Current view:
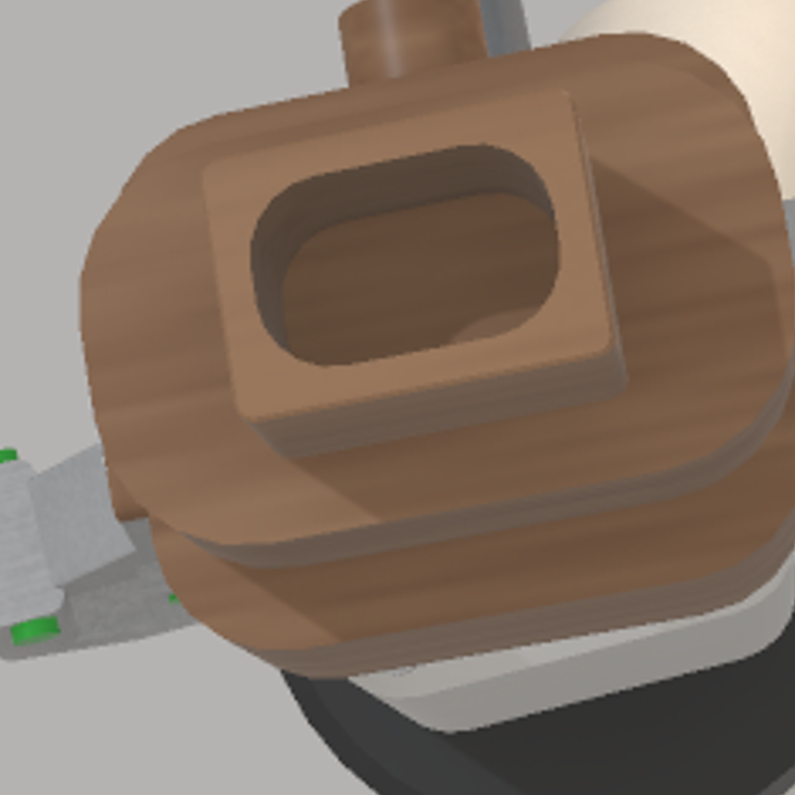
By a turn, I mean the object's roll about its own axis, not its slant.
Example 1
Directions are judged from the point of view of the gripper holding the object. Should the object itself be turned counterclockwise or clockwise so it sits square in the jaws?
clockwise
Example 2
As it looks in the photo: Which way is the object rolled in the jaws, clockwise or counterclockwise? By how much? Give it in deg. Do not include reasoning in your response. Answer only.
4.9° clockwise
